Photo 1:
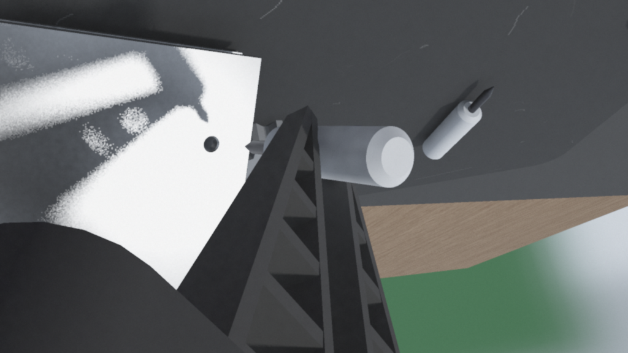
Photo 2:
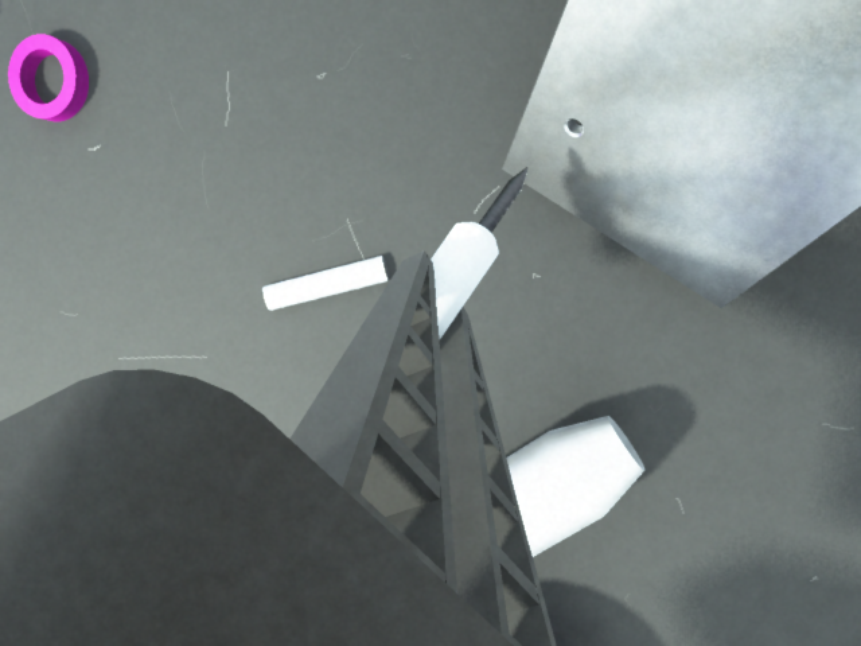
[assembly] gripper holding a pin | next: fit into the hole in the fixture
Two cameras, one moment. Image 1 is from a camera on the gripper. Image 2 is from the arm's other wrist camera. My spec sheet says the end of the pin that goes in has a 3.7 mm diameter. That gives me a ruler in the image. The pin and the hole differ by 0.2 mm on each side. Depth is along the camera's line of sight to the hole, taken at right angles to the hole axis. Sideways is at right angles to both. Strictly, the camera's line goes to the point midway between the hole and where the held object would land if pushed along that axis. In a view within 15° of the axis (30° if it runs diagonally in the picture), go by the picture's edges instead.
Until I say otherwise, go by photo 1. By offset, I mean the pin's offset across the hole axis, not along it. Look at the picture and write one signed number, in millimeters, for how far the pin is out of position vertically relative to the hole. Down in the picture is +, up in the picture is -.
-4 mm
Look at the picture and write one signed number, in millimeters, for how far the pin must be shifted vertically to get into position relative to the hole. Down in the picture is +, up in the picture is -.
+4 mm
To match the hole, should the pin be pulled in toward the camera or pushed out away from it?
Pulled in
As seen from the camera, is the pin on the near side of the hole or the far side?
far
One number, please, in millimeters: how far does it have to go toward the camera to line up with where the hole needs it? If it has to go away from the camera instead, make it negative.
+2 mm
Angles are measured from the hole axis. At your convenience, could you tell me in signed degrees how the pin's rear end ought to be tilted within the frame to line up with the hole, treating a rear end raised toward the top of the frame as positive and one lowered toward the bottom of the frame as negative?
-9°
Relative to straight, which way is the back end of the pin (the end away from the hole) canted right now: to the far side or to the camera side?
Camera side
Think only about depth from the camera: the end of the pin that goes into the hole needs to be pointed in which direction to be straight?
Toward the camera
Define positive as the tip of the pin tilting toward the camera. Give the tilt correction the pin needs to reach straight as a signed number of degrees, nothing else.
5
